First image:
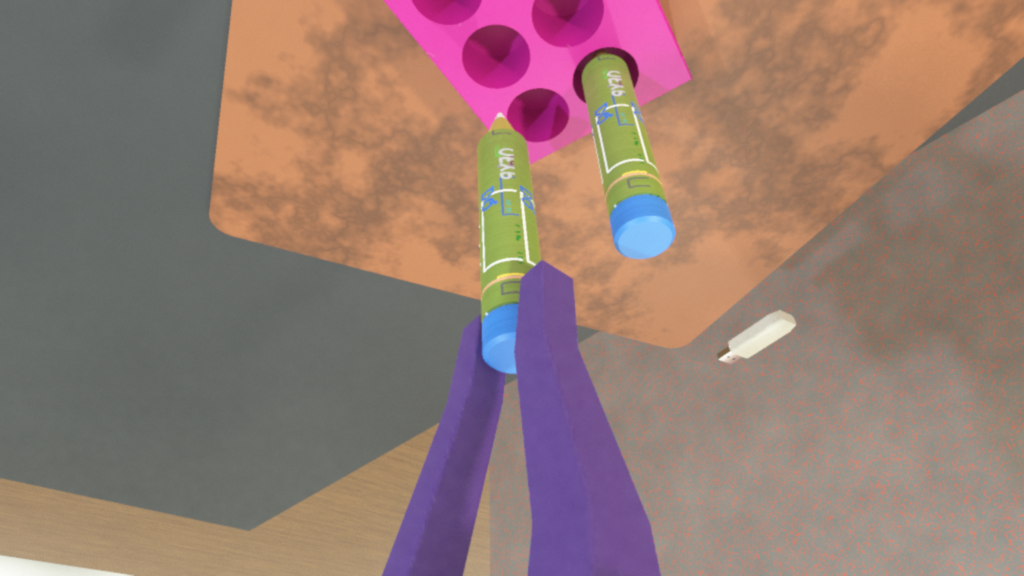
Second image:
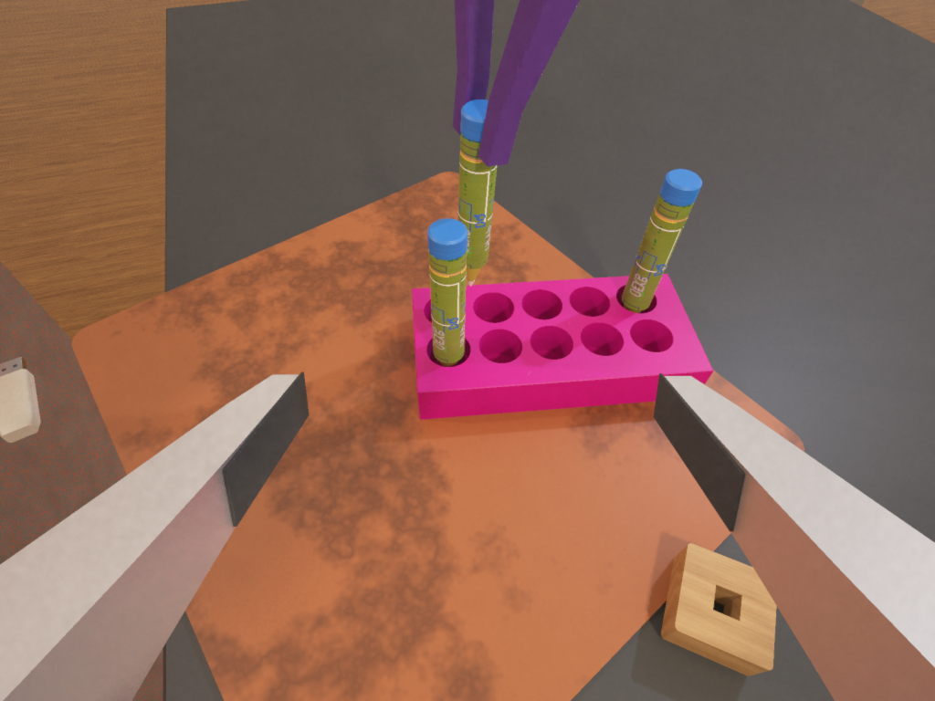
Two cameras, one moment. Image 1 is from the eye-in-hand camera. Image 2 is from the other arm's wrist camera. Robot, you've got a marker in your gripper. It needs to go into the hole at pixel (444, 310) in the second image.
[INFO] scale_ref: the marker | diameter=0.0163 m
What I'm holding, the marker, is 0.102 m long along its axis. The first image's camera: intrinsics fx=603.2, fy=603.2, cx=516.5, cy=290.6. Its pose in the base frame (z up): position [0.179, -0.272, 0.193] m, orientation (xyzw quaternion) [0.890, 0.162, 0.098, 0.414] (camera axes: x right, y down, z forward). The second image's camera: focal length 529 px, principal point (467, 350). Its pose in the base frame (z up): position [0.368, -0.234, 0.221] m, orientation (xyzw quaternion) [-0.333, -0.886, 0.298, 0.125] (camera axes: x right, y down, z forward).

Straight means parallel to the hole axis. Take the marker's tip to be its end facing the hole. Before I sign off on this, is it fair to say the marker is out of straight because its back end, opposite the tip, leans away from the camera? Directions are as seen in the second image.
No

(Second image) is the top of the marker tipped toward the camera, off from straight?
yes

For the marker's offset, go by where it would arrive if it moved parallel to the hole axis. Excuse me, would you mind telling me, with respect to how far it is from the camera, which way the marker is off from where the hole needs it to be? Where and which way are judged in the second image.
Too far from the camera

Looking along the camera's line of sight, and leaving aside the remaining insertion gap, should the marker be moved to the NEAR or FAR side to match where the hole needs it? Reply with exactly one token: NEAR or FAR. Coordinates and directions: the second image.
NEAR

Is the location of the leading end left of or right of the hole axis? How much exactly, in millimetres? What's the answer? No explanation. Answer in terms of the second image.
14 mm right

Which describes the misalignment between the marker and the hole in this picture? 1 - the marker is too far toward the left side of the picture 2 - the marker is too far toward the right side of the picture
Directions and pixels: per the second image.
2

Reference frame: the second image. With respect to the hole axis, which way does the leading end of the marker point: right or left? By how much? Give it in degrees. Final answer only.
1° left
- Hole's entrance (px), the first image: (538, 116)
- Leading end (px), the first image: (499, 114)
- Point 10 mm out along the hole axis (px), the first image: (539, 132)
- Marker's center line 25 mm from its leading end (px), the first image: (503, 158)
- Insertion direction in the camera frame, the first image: [-0.04, -0.77, 0.64]
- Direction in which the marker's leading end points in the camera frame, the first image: [-0.06, -0.75, 0.66]
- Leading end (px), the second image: (470, 284)
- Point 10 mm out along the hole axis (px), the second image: (444, 297)
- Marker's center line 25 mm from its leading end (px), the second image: (472, 251)
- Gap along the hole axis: 12 mm
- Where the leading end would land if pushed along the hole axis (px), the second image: (470, 299)
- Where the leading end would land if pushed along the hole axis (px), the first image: (499, 95)

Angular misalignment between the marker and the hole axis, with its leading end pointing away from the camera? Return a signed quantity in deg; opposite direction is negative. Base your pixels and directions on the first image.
2

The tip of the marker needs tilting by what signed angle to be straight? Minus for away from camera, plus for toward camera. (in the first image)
+2°
